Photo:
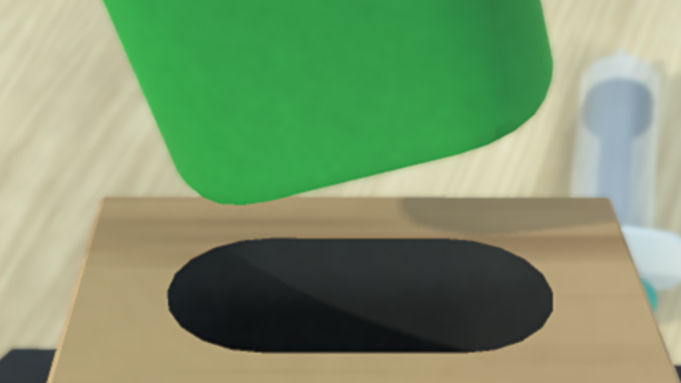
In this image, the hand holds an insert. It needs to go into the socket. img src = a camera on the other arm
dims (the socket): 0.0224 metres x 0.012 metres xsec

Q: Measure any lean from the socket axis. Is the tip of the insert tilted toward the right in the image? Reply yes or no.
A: yes
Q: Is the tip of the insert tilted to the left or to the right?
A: The tip is tilted to the right.
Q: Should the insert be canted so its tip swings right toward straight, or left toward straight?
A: Left
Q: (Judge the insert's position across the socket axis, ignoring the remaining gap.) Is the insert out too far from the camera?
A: Yes
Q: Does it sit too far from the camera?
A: Yes.
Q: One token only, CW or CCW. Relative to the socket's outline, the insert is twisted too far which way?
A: CW
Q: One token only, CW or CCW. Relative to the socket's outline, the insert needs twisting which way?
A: CCW
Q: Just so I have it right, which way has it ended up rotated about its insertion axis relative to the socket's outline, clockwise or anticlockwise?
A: Clockwise
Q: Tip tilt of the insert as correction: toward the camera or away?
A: As correction, the tip should be tilted 2.8° toward the camera.
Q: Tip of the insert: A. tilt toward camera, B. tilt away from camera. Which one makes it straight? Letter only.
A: A
